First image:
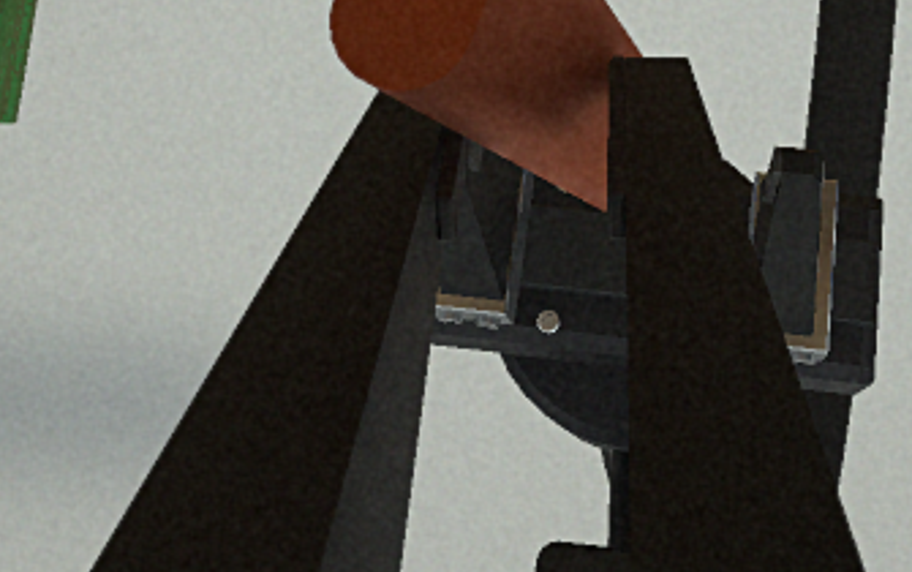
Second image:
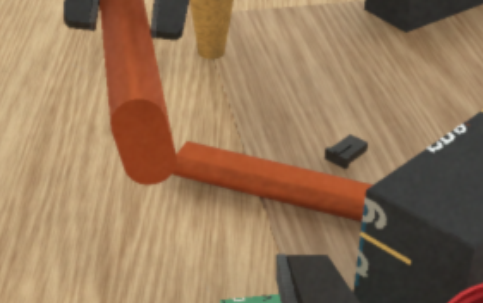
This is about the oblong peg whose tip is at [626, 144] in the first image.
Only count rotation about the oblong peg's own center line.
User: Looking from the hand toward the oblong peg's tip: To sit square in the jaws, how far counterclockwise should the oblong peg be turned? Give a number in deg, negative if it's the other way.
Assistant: +21
